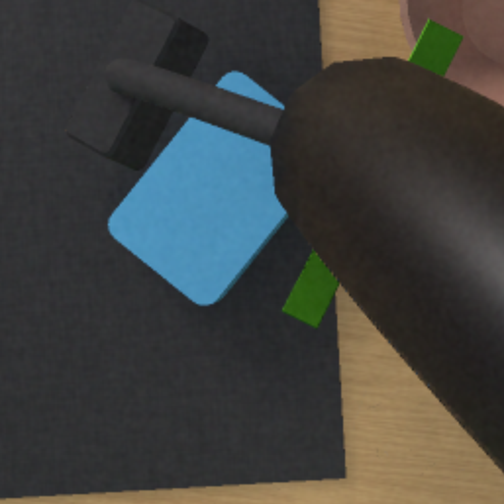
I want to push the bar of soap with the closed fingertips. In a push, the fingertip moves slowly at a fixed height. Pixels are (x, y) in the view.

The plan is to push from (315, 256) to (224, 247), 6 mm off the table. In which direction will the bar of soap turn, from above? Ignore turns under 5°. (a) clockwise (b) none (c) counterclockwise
a
